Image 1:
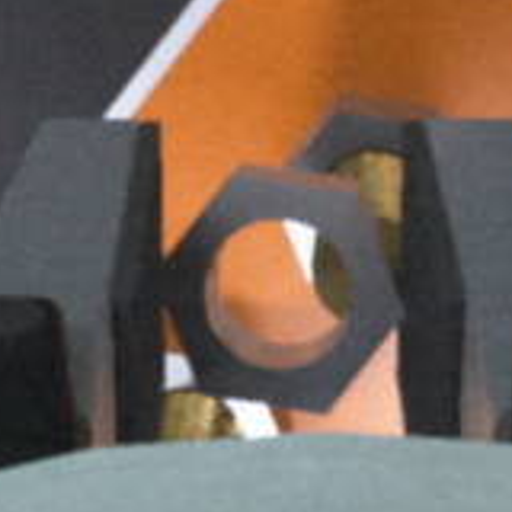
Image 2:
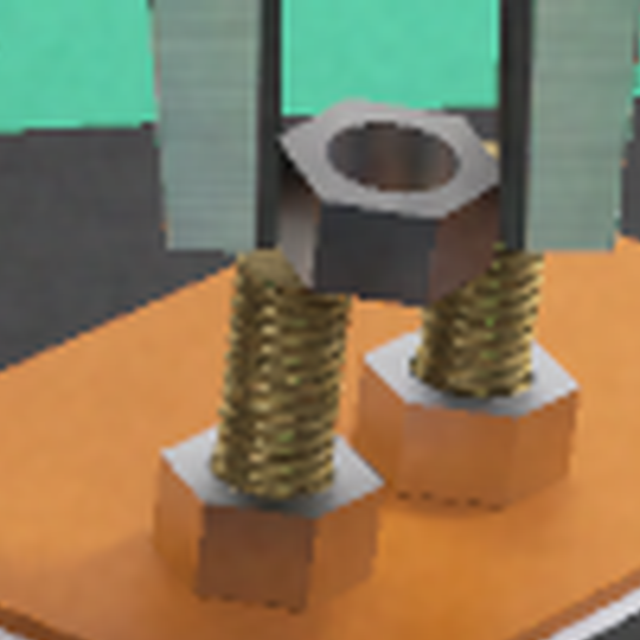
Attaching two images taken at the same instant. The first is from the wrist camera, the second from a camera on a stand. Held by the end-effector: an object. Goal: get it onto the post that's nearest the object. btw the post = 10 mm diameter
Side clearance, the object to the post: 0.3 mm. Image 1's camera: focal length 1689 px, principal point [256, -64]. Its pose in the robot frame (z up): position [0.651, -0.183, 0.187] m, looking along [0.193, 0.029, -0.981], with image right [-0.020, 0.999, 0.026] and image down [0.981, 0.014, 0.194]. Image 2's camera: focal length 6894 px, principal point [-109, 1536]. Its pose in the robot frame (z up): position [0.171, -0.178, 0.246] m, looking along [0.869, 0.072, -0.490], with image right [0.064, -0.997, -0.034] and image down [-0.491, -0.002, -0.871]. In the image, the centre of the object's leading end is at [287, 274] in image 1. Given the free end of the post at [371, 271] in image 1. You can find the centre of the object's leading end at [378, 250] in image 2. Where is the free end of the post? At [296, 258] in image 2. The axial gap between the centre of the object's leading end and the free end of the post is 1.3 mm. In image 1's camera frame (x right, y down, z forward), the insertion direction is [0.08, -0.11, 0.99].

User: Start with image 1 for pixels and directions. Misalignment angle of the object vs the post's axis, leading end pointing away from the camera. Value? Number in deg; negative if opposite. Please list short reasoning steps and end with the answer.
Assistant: Leading end at [287, 274]
10 mm back along its center line: [276, 298]
If it were straight, that would be at [278, 317]
The difference has a component of 18.3 px nearer to the camera
At about 13.6 px/mm, that's 18.3 / 13.6 = 1.3 mm
Its rear end leans asin(1.3 / 10) = 7° that way, so its leading end points further from the camera
Answer: 7

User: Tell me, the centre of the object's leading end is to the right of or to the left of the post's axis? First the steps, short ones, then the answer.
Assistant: Leading end at [287, 274], post at [371, 271]
Gap along the axis ≈ 1.3 mm
Pushed straight on, it lands at [288, 268]
Its miss has a component of 82.9 px to the left
Scale that way ≈ 12.93 px/mm
Offset = 82.9 / 12.93 = 6.4 mm
Answer: left
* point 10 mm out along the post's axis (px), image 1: [369, 314]
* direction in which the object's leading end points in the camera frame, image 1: [0.10, 0.03, 0.99]
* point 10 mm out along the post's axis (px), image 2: [309, 141]
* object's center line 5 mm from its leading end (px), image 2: [386, 195]
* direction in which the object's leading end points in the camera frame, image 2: [-0.08, 0.74, 0.67]
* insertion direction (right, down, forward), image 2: [-0.07, 0.82, 0.56]
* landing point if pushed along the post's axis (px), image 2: [376, 265]
